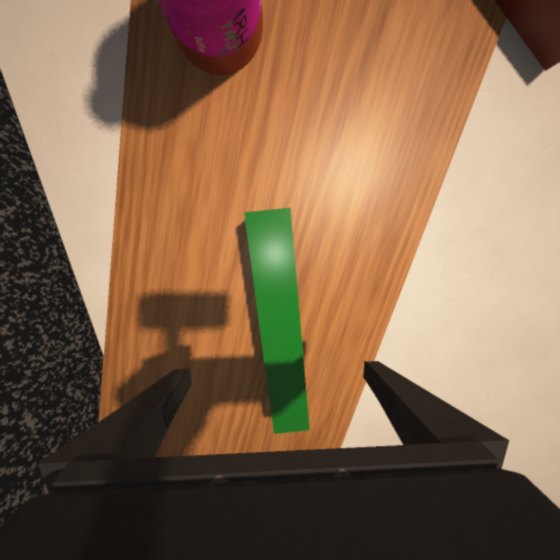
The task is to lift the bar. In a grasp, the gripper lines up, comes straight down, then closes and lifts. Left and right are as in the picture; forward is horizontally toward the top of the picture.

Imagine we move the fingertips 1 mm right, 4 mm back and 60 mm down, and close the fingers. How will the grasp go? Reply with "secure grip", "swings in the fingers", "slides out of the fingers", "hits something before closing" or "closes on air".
secure grip

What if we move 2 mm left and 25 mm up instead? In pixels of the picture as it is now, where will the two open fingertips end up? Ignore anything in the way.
(162, 414) and (383, 404)

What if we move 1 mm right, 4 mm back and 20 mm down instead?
(205, 360) and (351, 354)
